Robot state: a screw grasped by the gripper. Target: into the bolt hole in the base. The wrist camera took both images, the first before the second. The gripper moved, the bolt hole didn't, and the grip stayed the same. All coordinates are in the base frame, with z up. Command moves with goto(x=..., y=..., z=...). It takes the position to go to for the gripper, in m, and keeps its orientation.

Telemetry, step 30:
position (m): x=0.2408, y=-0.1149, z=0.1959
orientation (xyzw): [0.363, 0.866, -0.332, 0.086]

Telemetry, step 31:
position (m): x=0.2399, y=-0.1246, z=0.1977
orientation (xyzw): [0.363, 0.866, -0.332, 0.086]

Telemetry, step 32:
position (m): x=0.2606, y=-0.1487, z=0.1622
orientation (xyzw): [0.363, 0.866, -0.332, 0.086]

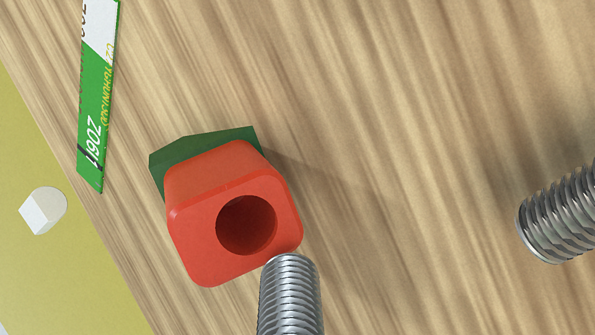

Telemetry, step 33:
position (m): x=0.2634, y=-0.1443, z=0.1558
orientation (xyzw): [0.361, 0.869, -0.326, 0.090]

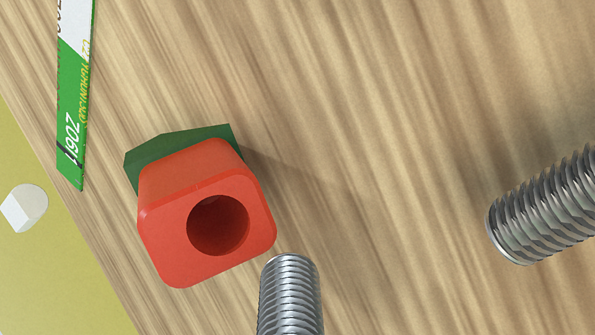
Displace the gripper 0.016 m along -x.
goto(x=0.2474, y=-0.1443, z=0.1558)

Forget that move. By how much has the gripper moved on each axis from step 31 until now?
x=0.0235, y=-0.0197, z=-0.0419
